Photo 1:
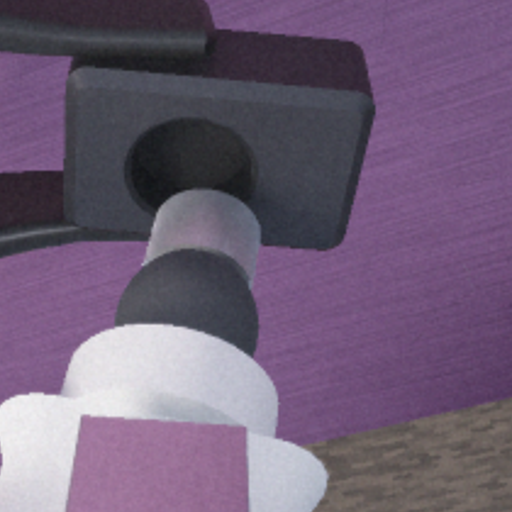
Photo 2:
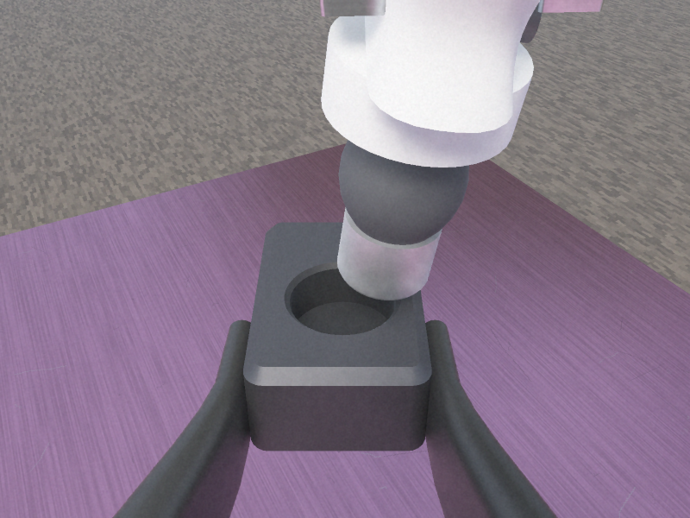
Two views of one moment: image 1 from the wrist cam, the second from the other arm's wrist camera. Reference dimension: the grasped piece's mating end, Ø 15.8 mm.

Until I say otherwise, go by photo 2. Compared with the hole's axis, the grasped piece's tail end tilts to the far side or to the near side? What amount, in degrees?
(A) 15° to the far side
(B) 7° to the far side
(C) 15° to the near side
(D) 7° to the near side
D

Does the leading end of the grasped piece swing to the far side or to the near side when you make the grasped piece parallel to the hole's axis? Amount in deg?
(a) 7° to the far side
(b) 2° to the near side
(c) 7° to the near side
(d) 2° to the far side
c

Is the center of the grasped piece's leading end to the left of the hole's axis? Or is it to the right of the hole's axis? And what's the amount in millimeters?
Right, 6.7 mm

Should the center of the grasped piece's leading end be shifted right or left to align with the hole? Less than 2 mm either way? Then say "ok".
Left

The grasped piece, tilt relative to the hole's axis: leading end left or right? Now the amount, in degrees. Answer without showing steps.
Left, 7°

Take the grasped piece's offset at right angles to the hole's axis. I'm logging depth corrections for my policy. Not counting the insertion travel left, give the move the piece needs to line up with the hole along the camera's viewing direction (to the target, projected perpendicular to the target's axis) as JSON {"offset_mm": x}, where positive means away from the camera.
{"offset_mm": -3.6}

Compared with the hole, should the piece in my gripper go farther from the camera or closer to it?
It should go closer to the camera.
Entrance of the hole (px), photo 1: (190, 174)
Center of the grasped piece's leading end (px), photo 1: (208, 226)
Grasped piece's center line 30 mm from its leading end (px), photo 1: (173, 388)
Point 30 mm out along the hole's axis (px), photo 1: (183, 314)
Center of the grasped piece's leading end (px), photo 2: (382, 268)
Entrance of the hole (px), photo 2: (342, 295)
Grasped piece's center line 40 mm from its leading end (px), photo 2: (430, 49)
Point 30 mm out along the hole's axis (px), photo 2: (342, 133)
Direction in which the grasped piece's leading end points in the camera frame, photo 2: [-0.12, 0.73, 0.67]
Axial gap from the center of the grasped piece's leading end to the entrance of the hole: 3.3 mm
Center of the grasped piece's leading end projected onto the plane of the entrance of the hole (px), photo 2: (381, 283)
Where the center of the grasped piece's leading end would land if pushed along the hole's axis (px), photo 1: (208, 213)

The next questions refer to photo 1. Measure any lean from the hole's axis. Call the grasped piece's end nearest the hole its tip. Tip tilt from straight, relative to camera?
7° toward the camera.
